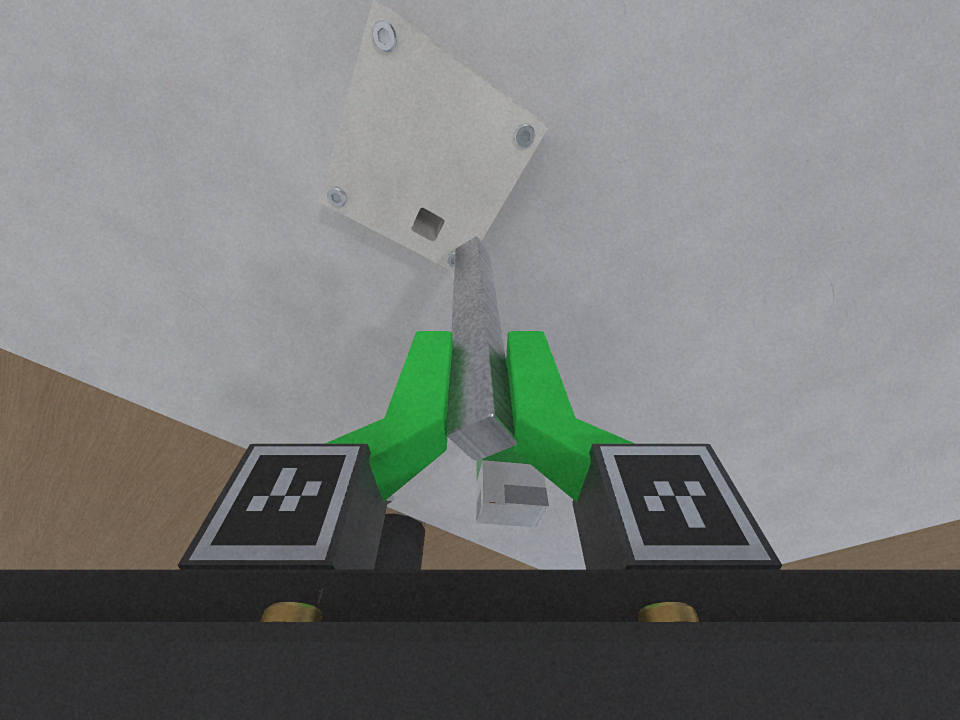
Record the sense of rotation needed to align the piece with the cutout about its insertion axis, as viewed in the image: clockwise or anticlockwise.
anticlockwise

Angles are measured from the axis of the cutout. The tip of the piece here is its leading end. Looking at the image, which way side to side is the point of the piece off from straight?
Left

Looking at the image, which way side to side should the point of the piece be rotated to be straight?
Right

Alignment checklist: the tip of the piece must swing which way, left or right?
right

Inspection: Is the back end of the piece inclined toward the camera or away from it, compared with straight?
The back end is inclined 2° toward the camera.

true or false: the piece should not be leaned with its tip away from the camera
true

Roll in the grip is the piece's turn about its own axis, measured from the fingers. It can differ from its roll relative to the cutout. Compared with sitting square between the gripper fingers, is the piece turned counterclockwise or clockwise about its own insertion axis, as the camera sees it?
Counterclockwise

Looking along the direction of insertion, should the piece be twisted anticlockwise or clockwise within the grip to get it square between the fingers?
clockwise

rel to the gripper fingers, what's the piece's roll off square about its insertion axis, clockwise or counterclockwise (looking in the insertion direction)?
counterclockwise

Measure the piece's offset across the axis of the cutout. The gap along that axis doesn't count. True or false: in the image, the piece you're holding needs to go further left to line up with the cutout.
True

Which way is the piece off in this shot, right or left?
It's off to the right.

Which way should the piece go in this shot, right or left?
It should go left.
